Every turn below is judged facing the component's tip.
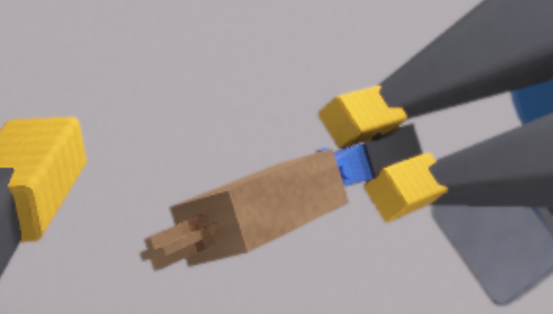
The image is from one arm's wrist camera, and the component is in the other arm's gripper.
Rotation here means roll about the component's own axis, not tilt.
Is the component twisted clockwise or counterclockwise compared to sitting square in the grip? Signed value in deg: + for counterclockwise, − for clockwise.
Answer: -19.9
